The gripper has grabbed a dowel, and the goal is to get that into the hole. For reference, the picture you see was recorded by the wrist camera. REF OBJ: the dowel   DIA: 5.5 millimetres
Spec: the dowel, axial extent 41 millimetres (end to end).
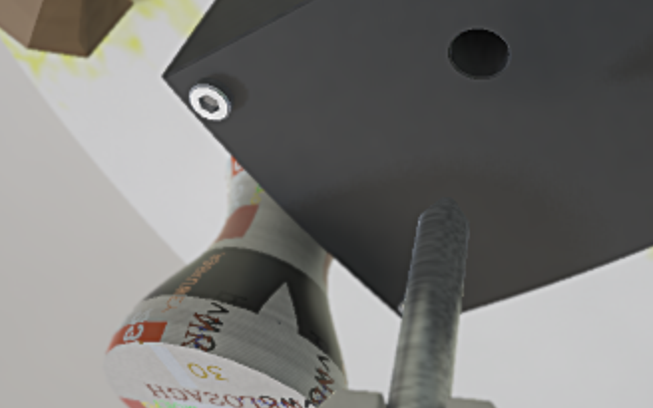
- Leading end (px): (447,202)
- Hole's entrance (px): (479,54)
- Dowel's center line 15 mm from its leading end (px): (432,308)
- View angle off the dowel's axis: 46°
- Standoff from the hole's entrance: 12.8 mm
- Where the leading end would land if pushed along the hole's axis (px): (457,129)
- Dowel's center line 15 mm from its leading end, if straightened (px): (432,308)

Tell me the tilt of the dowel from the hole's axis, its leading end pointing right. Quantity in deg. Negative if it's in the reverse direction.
0

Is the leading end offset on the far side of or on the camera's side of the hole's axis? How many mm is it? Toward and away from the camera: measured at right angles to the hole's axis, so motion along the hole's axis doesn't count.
11.9 mm to the far side

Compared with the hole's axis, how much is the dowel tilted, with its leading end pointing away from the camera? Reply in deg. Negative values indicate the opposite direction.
0
